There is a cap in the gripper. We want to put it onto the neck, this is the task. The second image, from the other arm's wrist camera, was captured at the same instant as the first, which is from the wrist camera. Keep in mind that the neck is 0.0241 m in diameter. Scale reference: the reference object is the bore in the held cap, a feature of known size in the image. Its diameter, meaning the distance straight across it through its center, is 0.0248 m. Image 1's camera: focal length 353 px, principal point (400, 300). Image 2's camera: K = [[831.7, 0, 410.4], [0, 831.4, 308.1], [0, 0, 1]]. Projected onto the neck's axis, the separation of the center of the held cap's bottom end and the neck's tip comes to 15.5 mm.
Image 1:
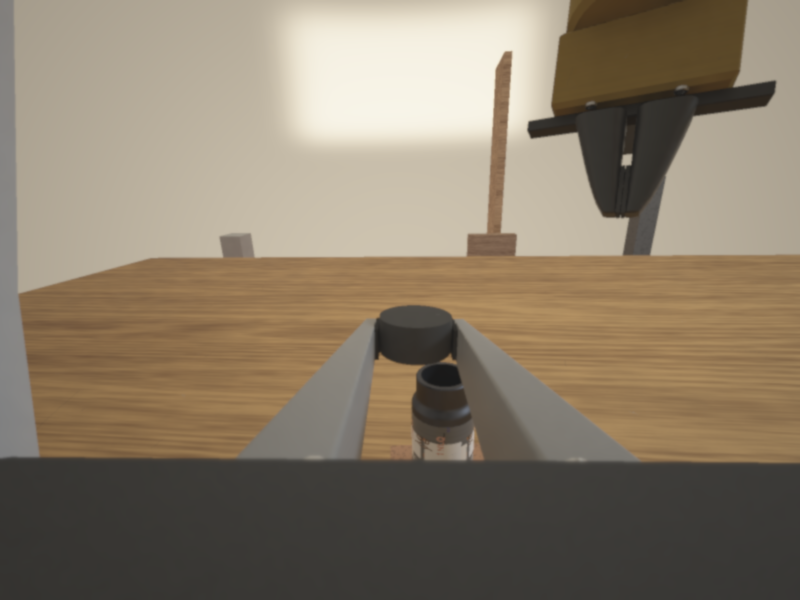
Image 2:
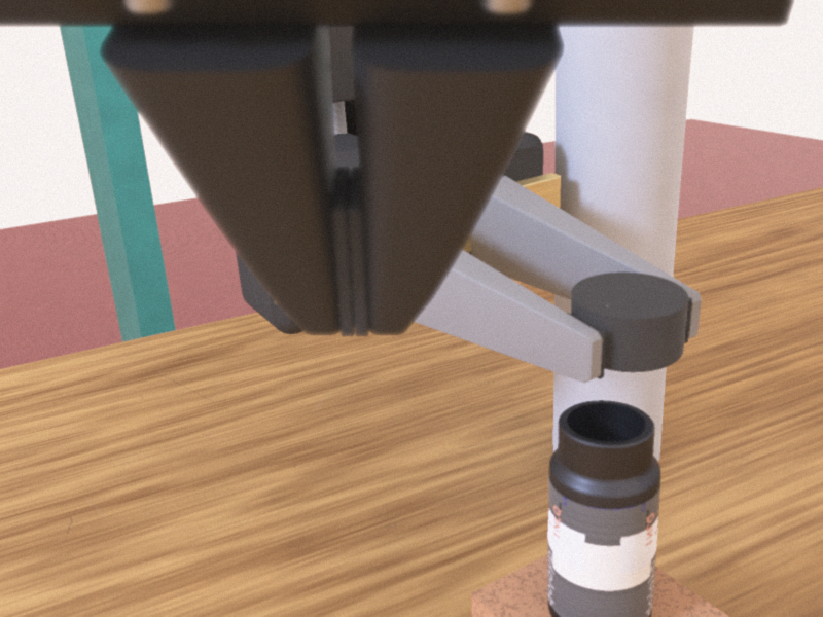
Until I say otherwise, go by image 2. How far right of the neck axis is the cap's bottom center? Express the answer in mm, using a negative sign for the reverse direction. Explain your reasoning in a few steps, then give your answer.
Bottom at (625, 345), neck at (606, 421)
Gap along the axis ≈ 15.5 mm
Pushed straight on, it lands at (623, 398)
Its miss has a component of 16.2 px right
Scale that way ≈ 3.94 px/mm
Offset = 16.2 / 3.94 = 4.1 mm
Answer: +4.1
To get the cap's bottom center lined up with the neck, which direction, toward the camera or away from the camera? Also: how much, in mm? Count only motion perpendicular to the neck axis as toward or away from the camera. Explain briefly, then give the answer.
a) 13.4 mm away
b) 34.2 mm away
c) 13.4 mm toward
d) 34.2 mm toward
Image 2: bottom at (625, 345), neck at (606, 421)
Image 1: bottom at (414, 349), neck at (443, 374)
Let g be the gap along the axis, d the offset away from image 2's camera, and s the offset to the right in image 2
s ≈ 4.1 mm
In image 2 it looks 20.0 mm out along the axis: 0.87 g + 0.49 d - 0.01 s = 20.0
In image 1 it looks 9.4 mm out along the axis: 0.86 g - 0.39 d + 0.32 s = 9.4
Solving: g = 15.5 mm, d = 13.4 mm
Answer: c
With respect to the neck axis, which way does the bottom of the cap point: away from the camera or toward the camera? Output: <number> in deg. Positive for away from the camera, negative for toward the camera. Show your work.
If it were straight, the cap would be seen about 66° from end-on
It's seen about 62° from end-on
Its top leans 66 - 62 = 4° toward the camera, so its bottom points away from the camera
Answer: +4
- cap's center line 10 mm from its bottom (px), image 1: (415, 326)
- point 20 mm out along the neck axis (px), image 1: (444, 332)
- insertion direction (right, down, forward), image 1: [0.03, 0.95, 0.32]
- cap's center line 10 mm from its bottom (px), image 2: (627, 311)
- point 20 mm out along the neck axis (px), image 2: (608, 350)
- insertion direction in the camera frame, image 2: [0.05, 0.93, 0.37]
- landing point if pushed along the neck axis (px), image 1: (415, 383)
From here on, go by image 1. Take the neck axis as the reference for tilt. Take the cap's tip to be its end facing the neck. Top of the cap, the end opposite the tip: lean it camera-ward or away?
Camera-ward
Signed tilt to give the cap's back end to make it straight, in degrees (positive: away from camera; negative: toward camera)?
-3°
